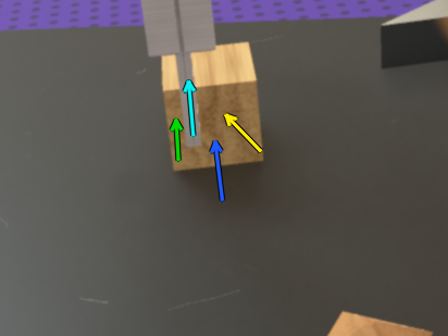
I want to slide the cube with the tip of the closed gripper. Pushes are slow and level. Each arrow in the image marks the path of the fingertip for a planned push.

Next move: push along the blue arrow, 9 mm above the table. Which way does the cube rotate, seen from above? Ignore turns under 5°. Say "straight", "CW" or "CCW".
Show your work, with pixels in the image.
The push goes from (222, 199) to (215, 142).
In the image, it goes mostly up.
The center of mass is at (211, 105). Projected to the push's height, it's at (214, 129).
The push's line passes through the center of mass.
Pushing up, through the center of mass, slides it with almost no turn.
Answer: straight
